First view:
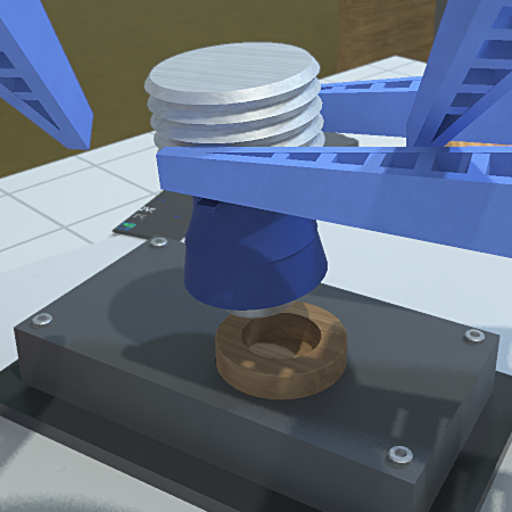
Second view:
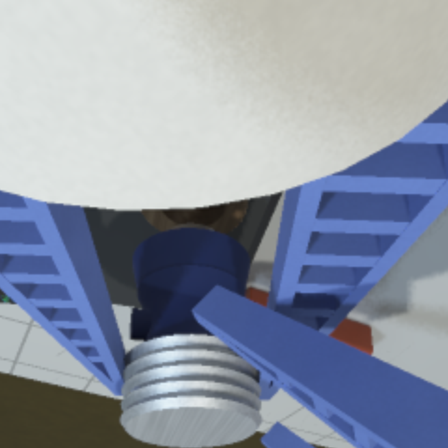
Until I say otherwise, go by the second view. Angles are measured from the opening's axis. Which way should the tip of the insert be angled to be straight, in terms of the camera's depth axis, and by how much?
Away from the camera, 5°
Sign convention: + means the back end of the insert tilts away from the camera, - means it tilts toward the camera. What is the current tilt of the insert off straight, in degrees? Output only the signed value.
+5
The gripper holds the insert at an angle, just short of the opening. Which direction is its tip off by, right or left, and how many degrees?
Left, 3 degrees
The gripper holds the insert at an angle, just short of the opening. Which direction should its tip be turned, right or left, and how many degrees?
Right, 3 degrees
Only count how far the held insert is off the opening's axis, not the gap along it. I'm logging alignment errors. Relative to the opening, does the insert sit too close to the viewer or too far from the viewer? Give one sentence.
It sits too far from the viewer.
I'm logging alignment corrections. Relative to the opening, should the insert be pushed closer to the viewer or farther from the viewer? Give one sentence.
It should be pushed closer to the viewer.
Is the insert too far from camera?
Yes
